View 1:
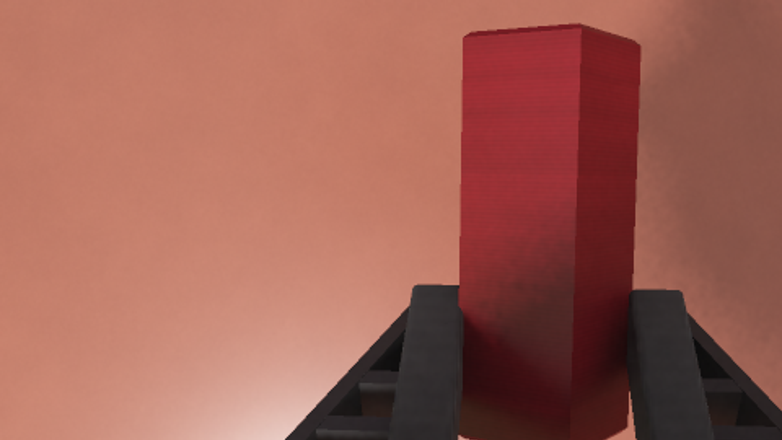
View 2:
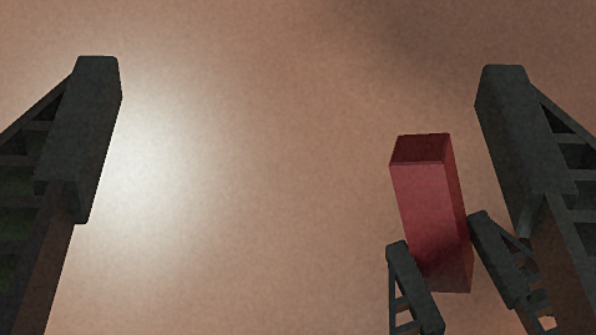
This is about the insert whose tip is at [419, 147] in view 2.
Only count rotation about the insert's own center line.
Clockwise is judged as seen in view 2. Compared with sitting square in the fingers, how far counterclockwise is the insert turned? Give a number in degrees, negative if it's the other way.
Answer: -32
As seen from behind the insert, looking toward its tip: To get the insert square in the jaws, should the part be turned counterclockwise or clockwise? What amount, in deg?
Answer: 32° clockwise
